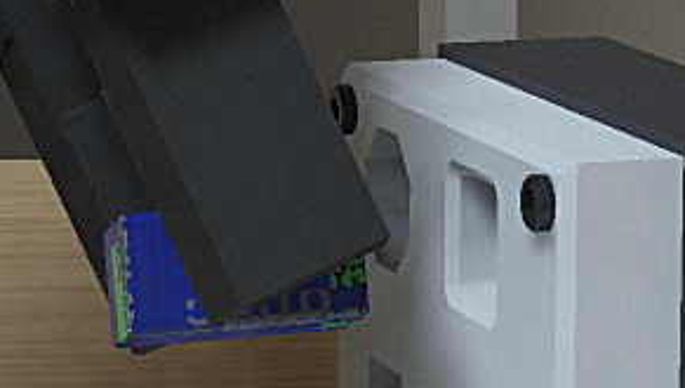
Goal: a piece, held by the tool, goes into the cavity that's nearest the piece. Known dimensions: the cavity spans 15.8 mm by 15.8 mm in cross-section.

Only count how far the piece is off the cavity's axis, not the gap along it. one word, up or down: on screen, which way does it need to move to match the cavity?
up
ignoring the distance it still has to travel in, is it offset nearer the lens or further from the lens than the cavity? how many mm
further from the lens, 2 mm
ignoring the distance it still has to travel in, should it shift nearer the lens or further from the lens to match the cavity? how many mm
nearer the lens, 2 mm
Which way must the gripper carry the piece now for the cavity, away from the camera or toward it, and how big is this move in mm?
Toward the camera, 2 mm.
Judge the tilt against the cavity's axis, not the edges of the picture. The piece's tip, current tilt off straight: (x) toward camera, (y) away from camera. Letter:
x
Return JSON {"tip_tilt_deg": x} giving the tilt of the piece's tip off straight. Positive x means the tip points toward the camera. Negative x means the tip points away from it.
{"tip_tilt_deg": 5.3}
